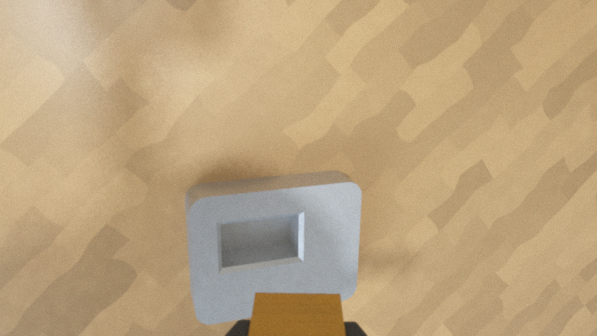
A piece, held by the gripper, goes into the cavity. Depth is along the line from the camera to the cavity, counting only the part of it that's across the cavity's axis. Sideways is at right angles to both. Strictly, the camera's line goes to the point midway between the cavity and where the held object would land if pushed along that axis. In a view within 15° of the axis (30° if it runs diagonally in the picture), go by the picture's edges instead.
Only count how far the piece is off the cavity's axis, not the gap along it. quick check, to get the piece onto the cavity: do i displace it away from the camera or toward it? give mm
toward the camera, 1.1 mm
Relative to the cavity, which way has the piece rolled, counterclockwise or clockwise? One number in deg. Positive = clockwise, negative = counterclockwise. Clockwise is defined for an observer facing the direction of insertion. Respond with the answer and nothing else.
0.1
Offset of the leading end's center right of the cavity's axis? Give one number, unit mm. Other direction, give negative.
-0.6
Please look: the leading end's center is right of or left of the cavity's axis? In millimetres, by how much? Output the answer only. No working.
Left, 0.6 mm
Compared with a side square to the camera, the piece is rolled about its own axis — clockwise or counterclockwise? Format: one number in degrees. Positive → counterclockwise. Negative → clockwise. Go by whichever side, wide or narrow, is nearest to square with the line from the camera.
0.0
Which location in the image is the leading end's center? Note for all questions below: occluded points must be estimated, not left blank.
(297, 309)
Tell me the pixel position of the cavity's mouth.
(261, 242)
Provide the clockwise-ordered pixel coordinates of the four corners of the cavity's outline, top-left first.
(221, 226), (300, 216), (299, 258), (222, 270)
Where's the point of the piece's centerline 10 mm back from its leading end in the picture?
(297, 332)
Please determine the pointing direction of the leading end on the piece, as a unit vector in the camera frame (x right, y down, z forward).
[0.01, -0.32, 0.95]
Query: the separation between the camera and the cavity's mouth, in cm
17.8 cm
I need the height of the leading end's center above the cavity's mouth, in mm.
40.1 mm
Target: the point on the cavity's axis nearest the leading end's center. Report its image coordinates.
(297, 306)
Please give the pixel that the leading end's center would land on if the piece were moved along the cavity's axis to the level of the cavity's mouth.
(261, 246)
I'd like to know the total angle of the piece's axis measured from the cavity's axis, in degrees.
18.5°
